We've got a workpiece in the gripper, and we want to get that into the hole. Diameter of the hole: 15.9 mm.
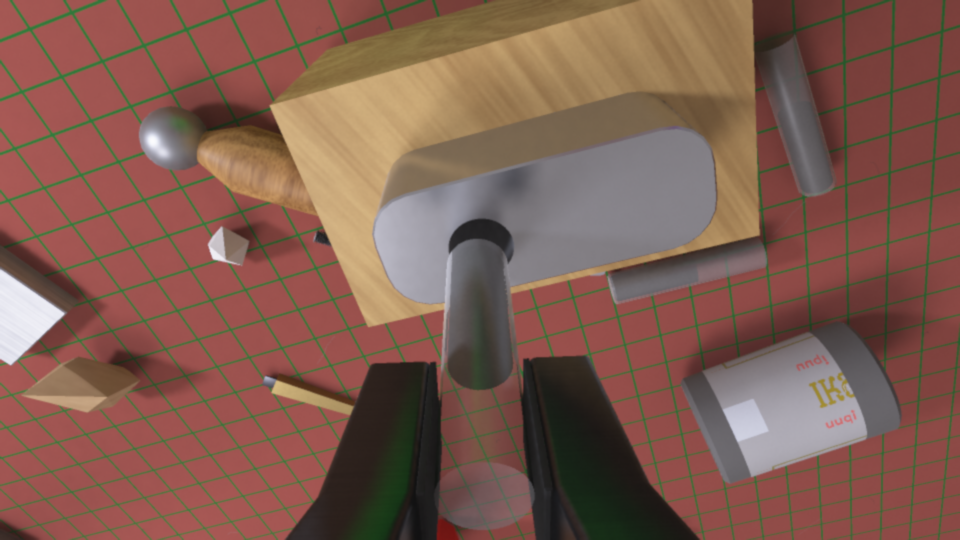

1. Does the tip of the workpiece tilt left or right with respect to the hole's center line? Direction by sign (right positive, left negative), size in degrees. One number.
0.3
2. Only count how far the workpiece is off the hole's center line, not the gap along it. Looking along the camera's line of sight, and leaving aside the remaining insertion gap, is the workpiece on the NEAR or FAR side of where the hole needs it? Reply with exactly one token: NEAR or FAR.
FAR
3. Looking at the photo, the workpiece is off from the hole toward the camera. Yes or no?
No
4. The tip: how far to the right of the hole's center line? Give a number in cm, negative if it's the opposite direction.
-0.11
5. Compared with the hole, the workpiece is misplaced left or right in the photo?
Left
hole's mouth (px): x=481, y=248
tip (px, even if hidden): x=477, y=263
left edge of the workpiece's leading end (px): x=450, y=264
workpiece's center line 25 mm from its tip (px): x=479, y=326
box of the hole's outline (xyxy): [448, 218, 514, 276]
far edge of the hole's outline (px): x=482, y=276
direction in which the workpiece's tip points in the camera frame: [-0.02, -0.51, 0.86]
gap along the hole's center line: 0.46 cm
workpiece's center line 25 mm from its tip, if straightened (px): x=479, y=326
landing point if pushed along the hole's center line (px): x=476, y=254
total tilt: 0.3°
